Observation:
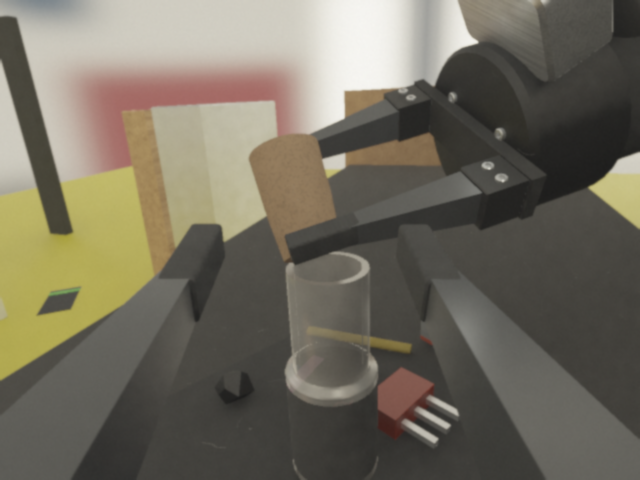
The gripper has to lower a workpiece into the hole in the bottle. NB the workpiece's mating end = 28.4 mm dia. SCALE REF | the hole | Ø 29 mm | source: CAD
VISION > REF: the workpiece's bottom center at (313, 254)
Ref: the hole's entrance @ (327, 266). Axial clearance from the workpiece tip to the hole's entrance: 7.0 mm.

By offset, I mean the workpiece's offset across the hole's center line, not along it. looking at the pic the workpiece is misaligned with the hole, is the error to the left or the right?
to the left
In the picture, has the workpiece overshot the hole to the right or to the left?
It has overshot to the left.
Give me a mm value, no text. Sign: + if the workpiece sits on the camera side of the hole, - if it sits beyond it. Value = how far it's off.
2
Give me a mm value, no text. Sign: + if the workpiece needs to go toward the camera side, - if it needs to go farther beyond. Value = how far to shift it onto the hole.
-2
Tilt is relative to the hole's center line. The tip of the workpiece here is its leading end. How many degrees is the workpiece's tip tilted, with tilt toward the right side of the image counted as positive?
14°
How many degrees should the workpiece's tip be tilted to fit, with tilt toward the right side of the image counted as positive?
-14°
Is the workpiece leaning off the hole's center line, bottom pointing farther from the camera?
No
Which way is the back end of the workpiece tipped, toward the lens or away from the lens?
Away from the lens
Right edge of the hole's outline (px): (362, 265)
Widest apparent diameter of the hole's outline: 70 px
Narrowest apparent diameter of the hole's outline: 28 px
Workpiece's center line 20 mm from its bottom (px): (299, 208)
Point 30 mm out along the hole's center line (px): (324, 196)
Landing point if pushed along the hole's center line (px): (314, 269)
